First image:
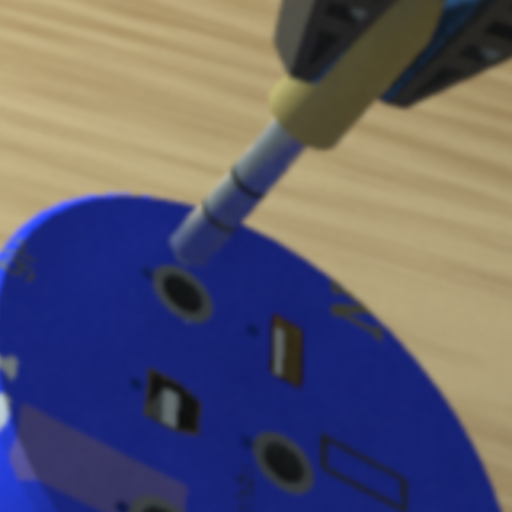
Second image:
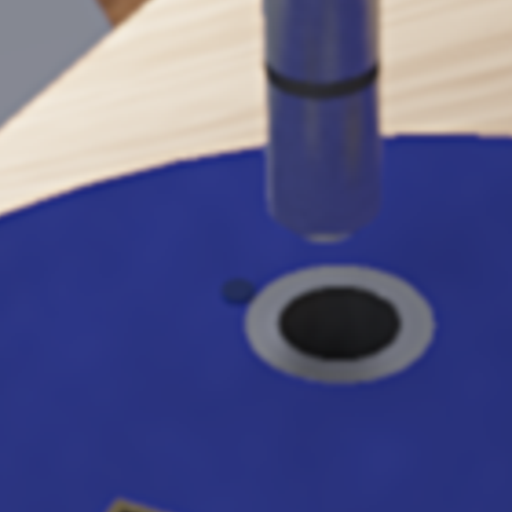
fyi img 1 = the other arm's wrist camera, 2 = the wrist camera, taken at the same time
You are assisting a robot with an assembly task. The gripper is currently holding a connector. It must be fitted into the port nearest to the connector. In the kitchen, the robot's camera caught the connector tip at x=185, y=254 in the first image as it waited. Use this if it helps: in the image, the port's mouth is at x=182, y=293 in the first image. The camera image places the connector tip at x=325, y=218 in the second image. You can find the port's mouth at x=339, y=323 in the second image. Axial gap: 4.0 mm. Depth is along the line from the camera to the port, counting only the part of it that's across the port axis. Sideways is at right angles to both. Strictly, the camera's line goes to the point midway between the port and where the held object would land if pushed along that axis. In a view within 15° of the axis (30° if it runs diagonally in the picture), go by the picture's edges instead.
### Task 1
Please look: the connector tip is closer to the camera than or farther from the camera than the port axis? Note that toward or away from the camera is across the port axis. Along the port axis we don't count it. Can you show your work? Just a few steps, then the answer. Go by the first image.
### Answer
The first image: tip at x=185, y=254, port at x=182, y=293
The second image: tip at x=325, y=218, port at x=339, y=323
Let g be the gap along the axis, d the offset away from the first image's camera, and s the offset to the right in the first image
s ≈ -3.5 mm
In the first image it looks 4.5 mm out along the axis: 0.82 g + 0.57 d = 4.5
In the second image it looks -0.9 mm across the axis (right is positive): 0.73 d + 0.68 s = -0.9
Solving: g = 4.1 mm, d = 2.0 mm
So: Farther

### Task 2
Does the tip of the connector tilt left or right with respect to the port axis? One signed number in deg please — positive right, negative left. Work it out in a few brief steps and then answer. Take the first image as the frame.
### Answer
Tip at x=185, y=254
50 mm back along its center line: x=388, y=21
If it were straight, that would be at x=395, y=26
The difference has a component of 8.9 px left
At about 7.44 px/mm, that's 8.9 / 7.44 = 1.2 mm
Its back end leans asin(1.2 / 50) = 1° that way, so its tip points right
So: 1

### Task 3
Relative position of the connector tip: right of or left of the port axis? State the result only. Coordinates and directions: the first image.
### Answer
Left
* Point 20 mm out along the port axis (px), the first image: x=262, y=207
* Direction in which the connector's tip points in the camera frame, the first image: [-0.58, 0.64, 0.51]
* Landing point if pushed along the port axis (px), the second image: x=324, y=280
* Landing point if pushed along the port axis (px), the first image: x=170, y=271

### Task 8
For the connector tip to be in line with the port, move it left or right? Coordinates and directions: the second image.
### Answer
Right

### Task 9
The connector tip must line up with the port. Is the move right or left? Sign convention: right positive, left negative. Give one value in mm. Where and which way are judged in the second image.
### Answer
0.9
